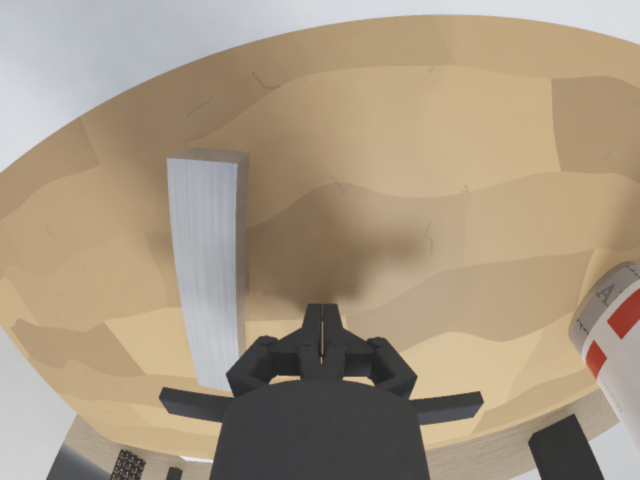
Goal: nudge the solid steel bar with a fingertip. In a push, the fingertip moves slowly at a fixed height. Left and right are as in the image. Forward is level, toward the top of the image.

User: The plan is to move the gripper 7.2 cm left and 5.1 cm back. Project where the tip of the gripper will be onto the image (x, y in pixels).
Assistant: [200, 372]

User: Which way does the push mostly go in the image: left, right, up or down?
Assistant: left

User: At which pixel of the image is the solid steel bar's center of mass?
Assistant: [213, 296]

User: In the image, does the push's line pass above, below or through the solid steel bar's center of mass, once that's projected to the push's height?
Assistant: Below it

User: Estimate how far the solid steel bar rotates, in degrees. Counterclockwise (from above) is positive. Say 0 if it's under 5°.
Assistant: -26
